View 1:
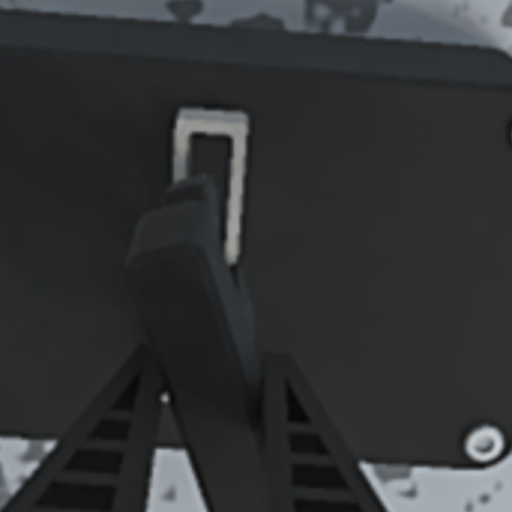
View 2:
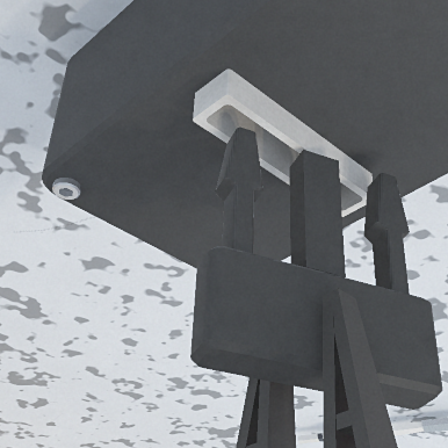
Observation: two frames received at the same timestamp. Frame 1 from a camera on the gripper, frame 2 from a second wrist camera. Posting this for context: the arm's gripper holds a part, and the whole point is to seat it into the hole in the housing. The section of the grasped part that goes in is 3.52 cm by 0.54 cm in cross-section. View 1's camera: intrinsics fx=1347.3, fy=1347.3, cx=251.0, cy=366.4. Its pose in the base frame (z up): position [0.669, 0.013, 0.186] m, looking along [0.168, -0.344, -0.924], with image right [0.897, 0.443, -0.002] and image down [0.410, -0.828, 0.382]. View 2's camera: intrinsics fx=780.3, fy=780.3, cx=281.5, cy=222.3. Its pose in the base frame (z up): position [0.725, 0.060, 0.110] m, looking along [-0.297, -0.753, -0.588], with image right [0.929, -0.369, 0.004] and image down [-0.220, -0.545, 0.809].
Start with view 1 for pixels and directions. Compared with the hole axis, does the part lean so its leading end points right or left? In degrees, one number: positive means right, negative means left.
0
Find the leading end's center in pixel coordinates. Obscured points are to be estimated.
[226, 291]
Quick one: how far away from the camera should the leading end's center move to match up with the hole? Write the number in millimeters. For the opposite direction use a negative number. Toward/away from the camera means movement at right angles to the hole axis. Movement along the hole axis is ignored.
-3
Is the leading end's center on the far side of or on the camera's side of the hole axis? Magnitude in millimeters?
Far side, 3 mm
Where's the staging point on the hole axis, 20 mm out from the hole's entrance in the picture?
[196, 322]
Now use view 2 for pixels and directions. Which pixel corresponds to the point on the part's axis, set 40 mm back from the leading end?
[321, 367]
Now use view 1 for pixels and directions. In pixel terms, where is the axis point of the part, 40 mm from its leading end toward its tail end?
[218, 418]
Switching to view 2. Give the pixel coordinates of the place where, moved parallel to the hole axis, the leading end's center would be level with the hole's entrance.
[313, 161]
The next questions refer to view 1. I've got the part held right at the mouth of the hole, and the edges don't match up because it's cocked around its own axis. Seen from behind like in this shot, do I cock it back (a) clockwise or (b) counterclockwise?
a
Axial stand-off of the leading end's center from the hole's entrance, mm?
0 mm
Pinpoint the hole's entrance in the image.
[202, 268]
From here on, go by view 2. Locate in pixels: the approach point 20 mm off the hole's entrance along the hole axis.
[290, 255]
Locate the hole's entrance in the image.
[289, 162]
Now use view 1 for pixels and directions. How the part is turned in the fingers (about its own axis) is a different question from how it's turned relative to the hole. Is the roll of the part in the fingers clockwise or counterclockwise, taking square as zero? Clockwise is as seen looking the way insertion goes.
Counterclockwise
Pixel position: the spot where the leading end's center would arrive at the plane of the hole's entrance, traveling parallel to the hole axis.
[226, 290]
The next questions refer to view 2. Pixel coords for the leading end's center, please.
[313, 161]
